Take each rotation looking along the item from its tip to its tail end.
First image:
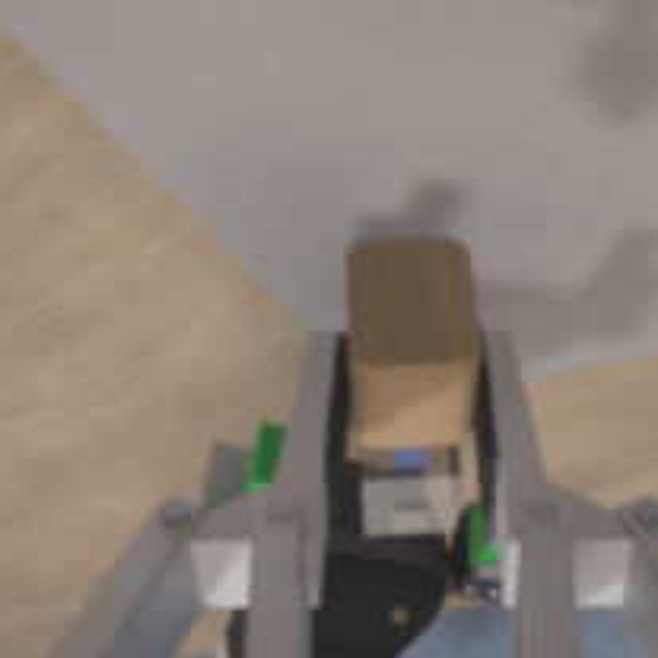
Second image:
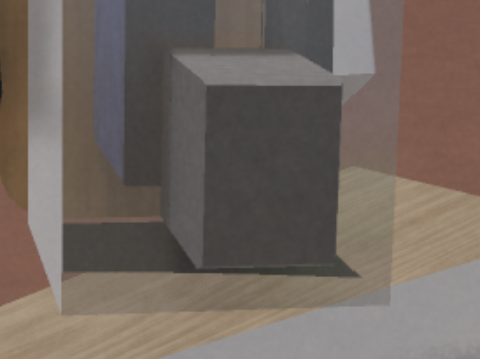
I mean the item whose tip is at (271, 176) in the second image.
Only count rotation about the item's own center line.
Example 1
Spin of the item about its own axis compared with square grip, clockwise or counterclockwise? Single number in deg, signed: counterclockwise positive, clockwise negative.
-4
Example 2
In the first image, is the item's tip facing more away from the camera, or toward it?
away
